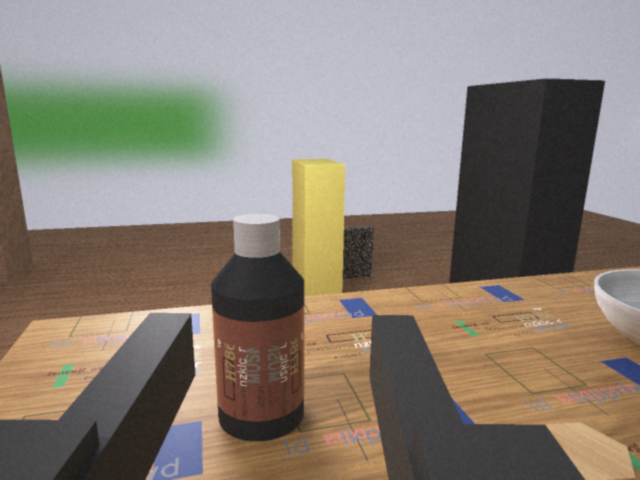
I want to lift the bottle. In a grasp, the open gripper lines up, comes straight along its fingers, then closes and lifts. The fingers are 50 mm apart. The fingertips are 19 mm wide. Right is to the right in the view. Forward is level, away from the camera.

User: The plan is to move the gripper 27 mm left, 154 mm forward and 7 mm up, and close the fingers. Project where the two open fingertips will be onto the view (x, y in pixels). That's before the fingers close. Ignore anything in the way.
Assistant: (215, 209) and (298, 210)

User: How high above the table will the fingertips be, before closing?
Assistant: 143 mm

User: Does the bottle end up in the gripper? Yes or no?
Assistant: Yes

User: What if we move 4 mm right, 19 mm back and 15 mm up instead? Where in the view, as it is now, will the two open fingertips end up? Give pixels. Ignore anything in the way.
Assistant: (185, 324) and (399, 326)

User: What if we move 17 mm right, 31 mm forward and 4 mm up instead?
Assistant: (265, 291) and (409, 293)

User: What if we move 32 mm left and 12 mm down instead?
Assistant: (86, 380) and (259, 381)
